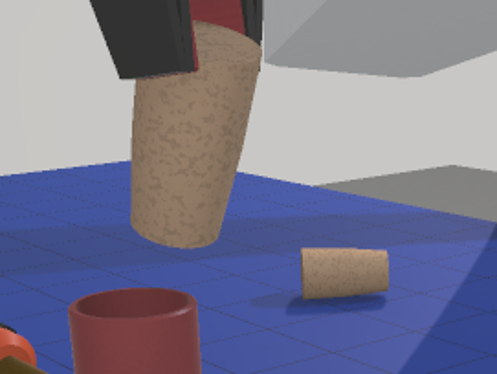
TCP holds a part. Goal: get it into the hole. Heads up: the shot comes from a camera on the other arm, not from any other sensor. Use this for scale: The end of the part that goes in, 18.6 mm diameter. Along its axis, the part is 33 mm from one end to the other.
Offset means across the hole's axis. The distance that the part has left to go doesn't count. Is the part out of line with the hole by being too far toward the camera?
No

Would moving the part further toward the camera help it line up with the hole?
Yes

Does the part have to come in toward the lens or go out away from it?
in

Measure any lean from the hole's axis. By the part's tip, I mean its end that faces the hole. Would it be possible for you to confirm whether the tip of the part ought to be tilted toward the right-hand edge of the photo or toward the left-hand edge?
It ought to be tilted toward the right-hand edge.

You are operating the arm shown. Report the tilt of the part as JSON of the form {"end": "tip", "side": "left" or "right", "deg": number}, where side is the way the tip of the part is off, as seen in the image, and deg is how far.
{"end": "tip", "side": "left", "deg": 11}

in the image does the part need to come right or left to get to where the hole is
left

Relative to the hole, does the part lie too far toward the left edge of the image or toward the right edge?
It lies too far toward the right edge.

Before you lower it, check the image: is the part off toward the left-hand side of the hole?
No

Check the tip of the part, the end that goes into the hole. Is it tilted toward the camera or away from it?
Away from it

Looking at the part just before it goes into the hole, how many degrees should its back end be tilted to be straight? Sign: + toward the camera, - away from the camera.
-16°

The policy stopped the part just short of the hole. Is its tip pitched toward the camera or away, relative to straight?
Its tip is pitched away from the camera.
